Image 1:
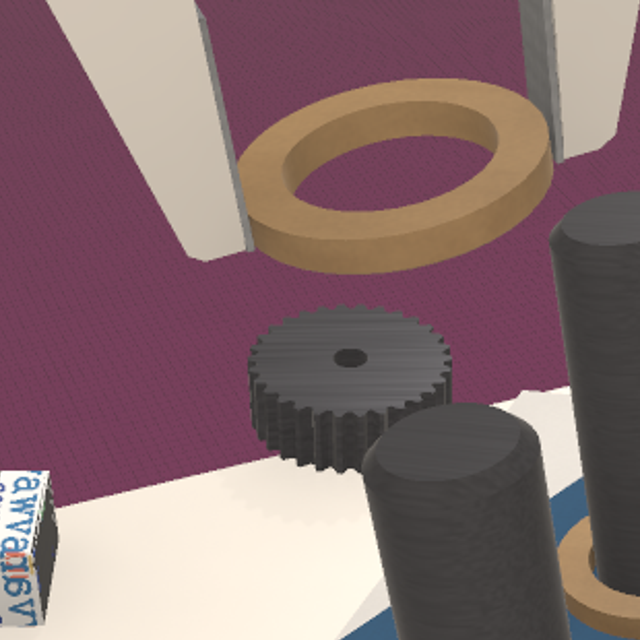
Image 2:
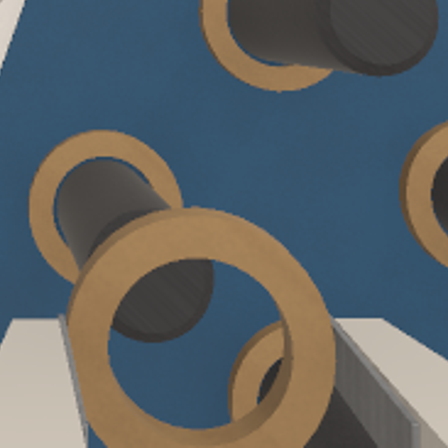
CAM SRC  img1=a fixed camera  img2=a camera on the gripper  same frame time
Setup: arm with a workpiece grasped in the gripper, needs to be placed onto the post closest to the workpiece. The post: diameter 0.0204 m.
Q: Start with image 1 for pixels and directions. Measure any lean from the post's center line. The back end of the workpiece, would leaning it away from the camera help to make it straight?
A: Yes
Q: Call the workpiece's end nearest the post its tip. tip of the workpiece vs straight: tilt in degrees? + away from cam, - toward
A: +5°
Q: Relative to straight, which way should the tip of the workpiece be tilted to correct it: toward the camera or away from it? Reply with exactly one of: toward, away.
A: toward
